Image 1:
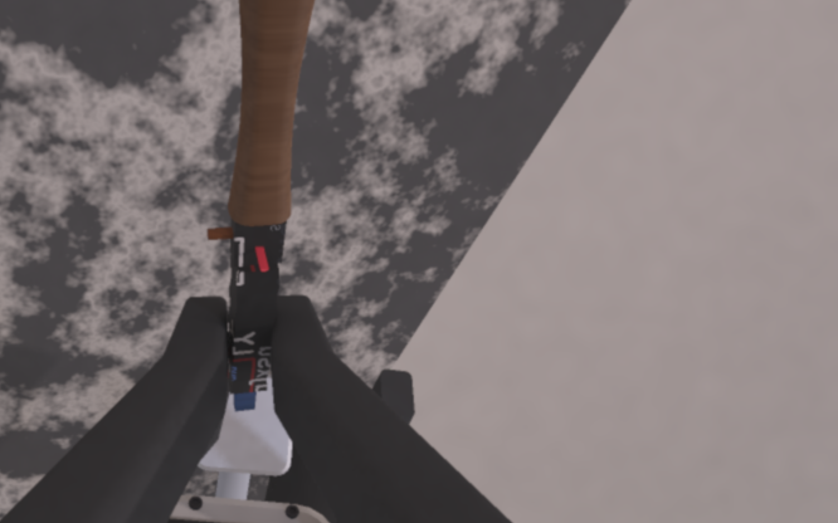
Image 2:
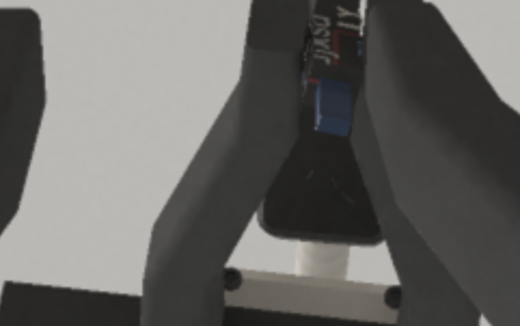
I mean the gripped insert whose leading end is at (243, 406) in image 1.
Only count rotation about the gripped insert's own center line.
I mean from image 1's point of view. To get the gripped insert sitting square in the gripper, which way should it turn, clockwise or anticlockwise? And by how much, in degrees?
Clockwise, 8.5 degrees

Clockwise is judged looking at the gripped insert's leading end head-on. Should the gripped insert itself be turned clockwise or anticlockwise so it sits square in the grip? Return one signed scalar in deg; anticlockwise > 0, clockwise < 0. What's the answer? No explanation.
8.5

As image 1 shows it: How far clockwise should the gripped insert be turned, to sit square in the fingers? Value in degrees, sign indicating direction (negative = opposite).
8.5
